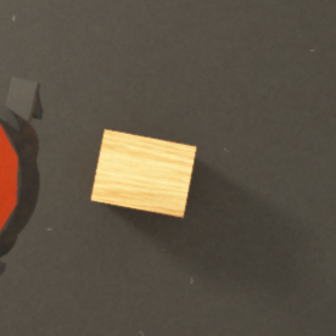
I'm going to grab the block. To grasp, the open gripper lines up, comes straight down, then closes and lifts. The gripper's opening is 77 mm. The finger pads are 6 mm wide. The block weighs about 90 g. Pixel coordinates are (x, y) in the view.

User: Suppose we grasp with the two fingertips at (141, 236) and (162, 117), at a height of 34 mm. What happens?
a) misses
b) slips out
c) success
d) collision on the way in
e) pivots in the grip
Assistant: c
